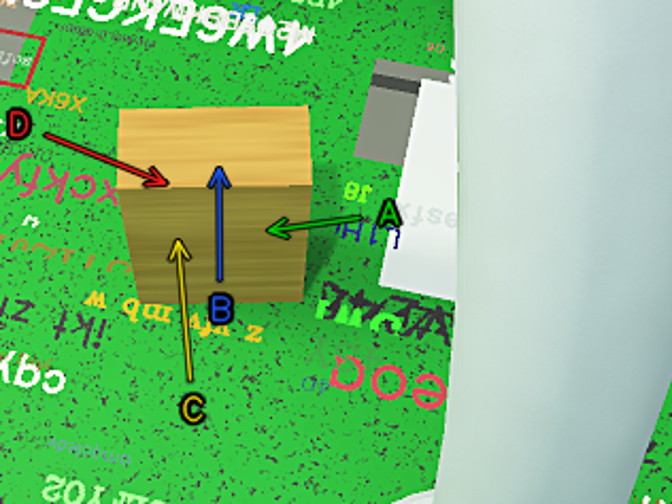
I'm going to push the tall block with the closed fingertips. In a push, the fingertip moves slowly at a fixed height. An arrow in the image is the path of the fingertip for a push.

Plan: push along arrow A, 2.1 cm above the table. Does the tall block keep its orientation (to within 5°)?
Yes
